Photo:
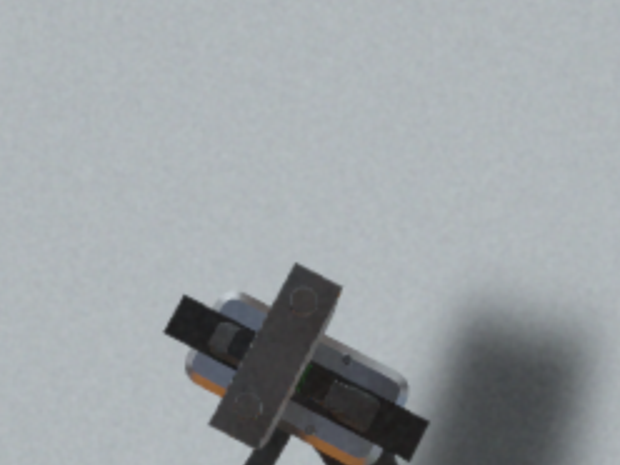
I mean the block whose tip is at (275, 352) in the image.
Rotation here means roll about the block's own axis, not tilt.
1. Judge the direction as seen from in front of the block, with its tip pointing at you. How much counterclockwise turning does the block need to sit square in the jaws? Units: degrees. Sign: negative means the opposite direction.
0
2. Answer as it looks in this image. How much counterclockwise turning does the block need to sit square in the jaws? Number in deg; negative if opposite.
0
